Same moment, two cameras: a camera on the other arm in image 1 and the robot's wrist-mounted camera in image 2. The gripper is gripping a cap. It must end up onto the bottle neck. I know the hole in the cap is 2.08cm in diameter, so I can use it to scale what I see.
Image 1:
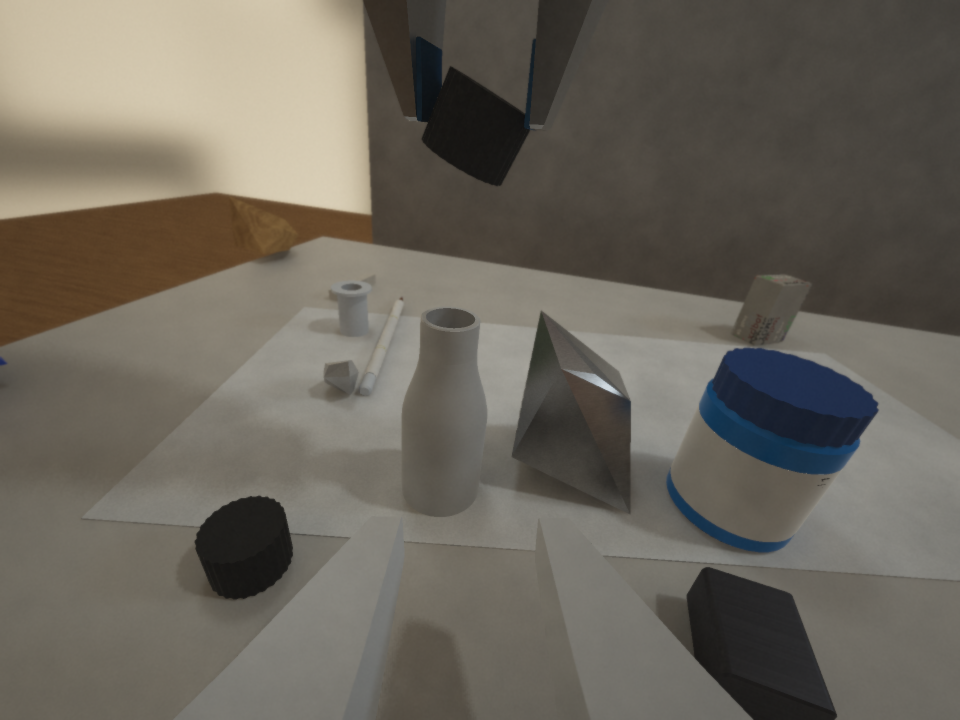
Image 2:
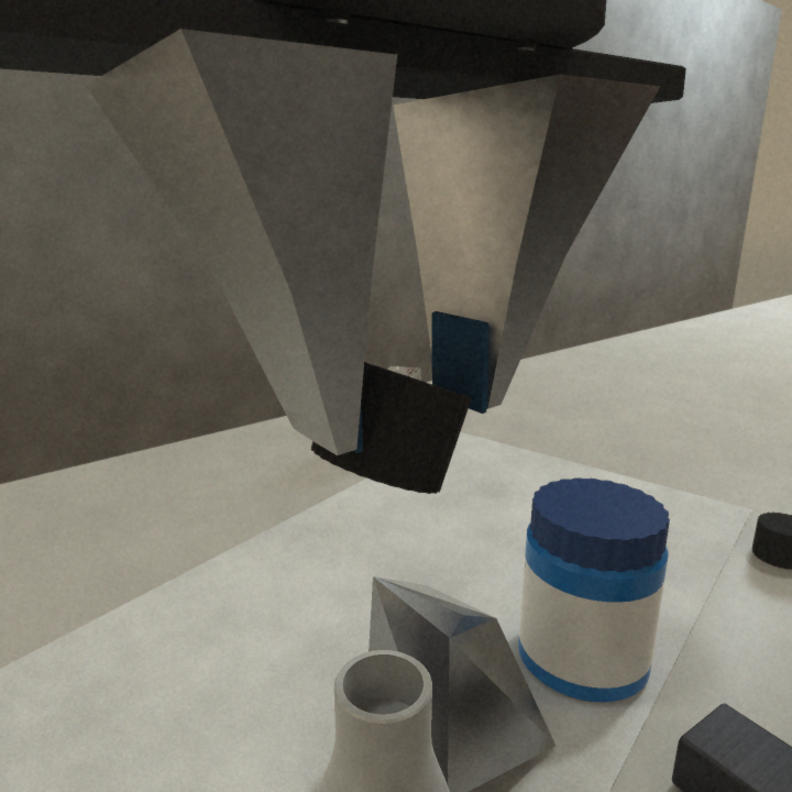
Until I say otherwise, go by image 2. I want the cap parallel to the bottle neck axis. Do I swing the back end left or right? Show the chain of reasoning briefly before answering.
Bottom at [375, 468]
10 mm back along its center line: [392, 417]
If it were straight, that would be at [375, 417]
The difference has a component of 17.7 px right
At about 5.51 px/mm, that's 17.7 / 5.51 = 3.2 mm
Its back end leans asin(3.2 / 10) = 19° that way, so its bottom points left
Final answer: Left

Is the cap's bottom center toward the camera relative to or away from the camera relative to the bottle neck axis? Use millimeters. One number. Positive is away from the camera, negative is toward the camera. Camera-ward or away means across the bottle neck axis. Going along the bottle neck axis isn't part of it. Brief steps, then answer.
Image 2: bottom at [375, 468], bottle neck at [383, 682]
Image 1: bottom at [462, 161], bottle neck at [450, 317]
Let g be the gap along the axis, d the offset away from image 2's camera, and s the offset to the right in image 2
s ≈ -1.3 mm
In image 2 it looks 35.8 mm out along the axis: 0.74 g + 0.67 d = 35.8
In image 1 it looks 0.7 mm across the axis (right is positive): 0.8 d + 0.59 s = 0.7
Solving: g = 46.7 mm, d = 1.8 mm
Final answer: 1.8

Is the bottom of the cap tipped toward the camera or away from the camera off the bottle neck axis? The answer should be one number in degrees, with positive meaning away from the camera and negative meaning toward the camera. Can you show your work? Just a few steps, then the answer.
If it were straight, the cap would be seen about 66° from end-on
It's seen about 81° from end-on
Its back end leans 81 - 66 = 15° away from the camera, so its bottom points toward the camera
Final answer: -15

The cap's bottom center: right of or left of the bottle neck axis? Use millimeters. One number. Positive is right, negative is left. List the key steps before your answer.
Bottom at [375, 468], bottle neck at [383, 682]
Gap along the axis ≈ 46.8 mm
Pushed straight on, it lands at [377, 676]
Its miss has a component of 6.1 px left
Scale that way ≈ 4.87 px/mm
Offset = 6.1 / 4.87 = 1.3 mm
Final answer: -1.3

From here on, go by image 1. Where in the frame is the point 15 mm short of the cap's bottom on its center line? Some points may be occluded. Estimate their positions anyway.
[488, 105]

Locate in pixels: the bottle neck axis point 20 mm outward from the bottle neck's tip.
[454, 258]

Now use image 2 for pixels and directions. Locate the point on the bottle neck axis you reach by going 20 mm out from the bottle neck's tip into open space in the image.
[382, 598]

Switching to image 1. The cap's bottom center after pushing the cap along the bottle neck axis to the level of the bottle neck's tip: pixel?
[453, 315]
